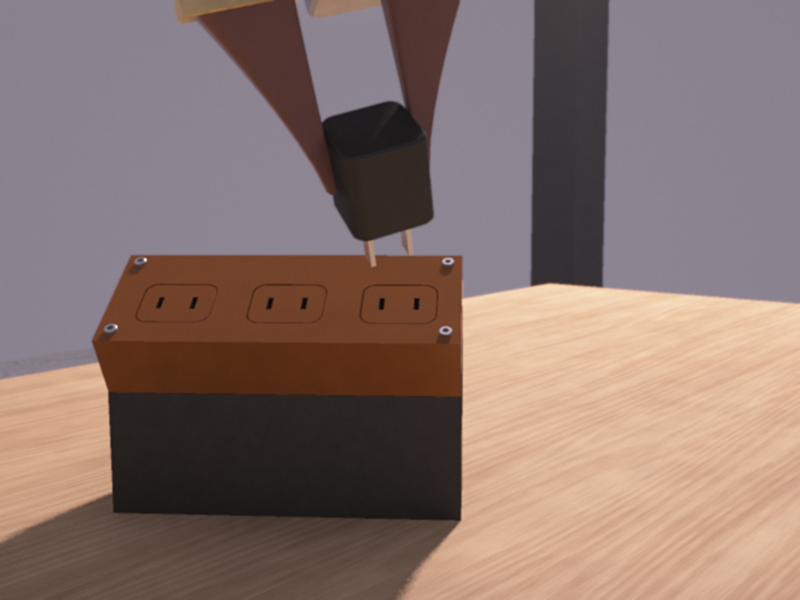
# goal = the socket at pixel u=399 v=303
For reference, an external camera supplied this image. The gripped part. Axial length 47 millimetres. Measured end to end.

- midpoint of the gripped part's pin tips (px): (389, 256)
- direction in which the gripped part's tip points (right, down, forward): [0.10, 0.77, 0.63]
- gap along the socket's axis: 38.0 mm
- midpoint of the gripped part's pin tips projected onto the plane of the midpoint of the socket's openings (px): (394, 344)
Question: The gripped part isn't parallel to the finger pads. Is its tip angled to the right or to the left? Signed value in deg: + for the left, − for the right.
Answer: -2
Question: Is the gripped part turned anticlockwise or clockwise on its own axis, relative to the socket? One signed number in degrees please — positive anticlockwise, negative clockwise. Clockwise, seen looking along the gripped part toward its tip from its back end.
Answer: +24
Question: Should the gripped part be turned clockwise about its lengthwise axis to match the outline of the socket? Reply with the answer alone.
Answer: yes
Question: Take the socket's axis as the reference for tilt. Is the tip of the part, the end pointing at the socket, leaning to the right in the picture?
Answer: Yes
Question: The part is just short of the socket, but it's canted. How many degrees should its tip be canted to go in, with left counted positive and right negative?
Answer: +3°
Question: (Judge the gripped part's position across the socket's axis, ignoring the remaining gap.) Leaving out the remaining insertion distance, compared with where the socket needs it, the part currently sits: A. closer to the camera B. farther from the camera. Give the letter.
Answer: A
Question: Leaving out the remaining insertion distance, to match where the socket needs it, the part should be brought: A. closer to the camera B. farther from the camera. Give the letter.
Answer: B
